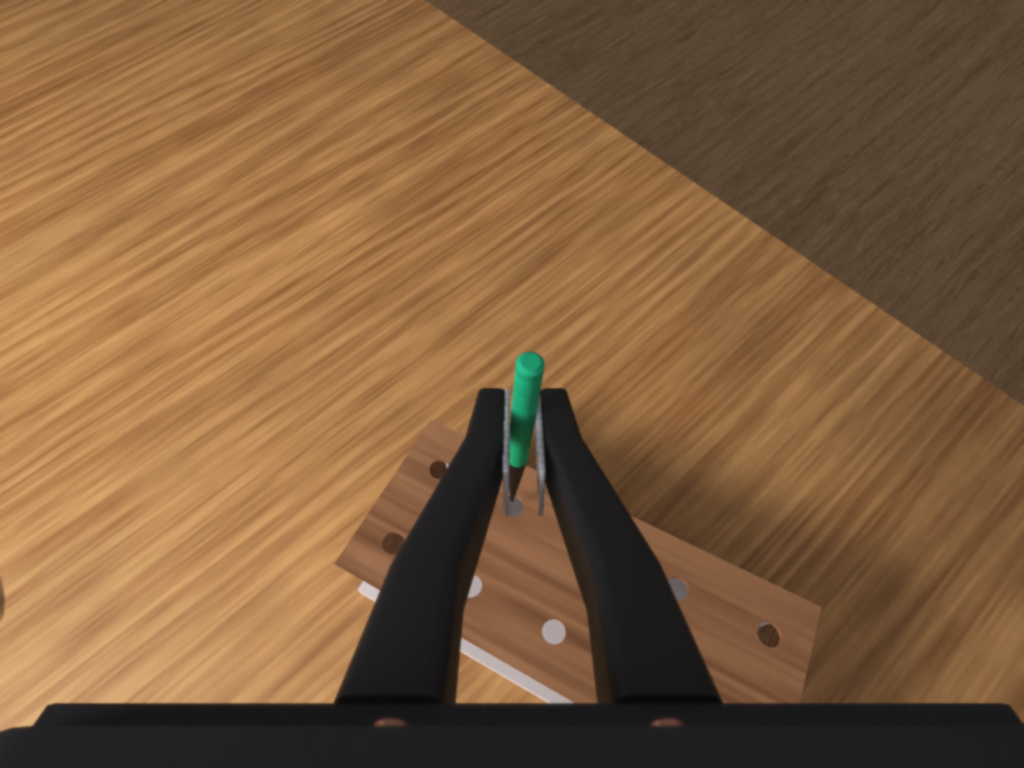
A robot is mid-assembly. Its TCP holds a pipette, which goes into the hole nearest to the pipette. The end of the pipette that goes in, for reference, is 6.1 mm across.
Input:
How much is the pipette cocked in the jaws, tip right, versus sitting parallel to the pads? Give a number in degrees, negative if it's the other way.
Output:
-3

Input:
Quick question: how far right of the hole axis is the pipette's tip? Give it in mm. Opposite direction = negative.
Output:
-0.4

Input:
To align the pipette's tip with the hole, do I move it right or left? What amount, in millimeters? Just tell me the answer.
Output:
Right, 0.4 mm

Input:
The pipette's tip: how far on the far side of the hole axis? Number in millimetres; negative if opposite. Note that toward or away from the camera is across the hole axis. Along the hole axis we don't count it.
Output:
1.0

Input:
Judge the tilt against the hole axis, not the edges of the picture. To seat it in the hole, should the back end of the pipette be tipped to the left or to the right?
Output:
left

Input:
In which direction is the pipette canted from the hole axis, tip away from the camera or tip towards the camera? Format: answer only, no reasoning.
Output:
Away

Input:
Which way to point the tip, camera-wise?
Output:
Toward the camera.
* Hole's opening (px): [513, 506]
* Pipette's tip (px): [511, 500]
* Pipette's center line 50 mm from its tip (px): [519, 446]
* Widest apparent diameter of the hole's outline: 21 px
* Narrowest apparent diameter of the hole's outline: 20 px
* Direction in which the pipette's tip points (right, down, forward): [-0.05, 0.48, 0.88]
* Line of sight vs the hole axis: 19°
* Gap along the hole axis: 3.0 mm
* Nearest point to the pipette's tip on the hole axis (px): [513, 503]
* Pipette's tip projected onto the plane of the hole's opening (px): [512, 503]
